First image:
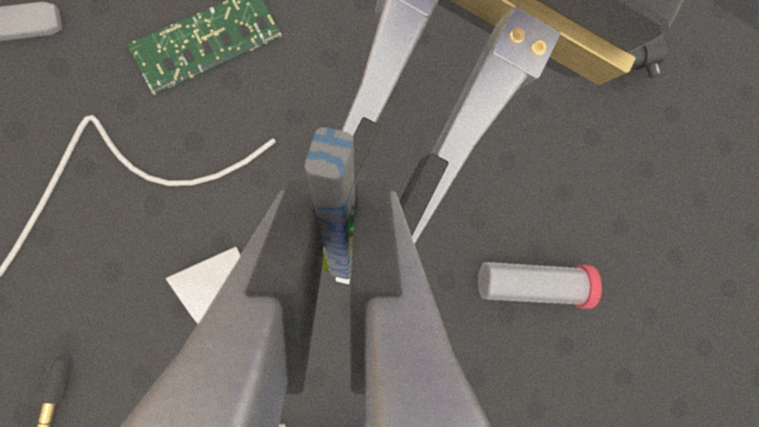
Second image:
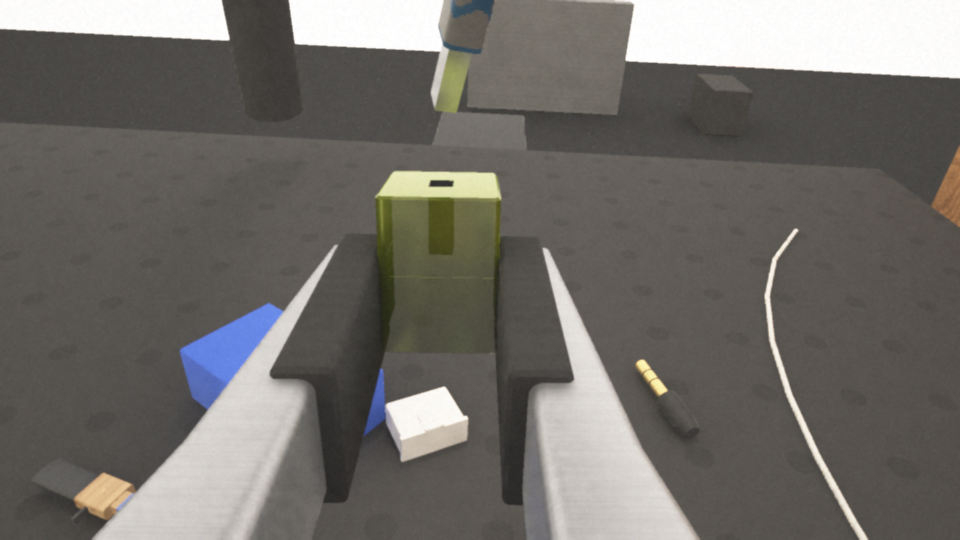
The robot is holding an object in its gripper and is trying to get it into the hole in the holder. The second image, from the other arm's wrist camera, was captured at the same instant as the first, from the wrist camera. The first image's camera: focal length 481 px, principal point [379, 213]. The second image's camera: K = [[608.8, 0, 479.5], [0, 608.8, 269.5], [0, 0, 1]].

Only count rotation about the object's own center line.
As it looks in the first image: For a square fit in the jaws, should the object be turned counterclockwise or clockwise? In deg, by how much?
12.7° counterclockwise

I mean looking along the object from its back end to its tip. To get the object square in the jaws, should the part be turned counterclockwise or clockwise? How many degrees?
12.7° counterclockwise

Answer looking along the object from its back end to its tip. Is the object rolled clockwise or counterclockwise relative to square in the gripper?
Clockwise
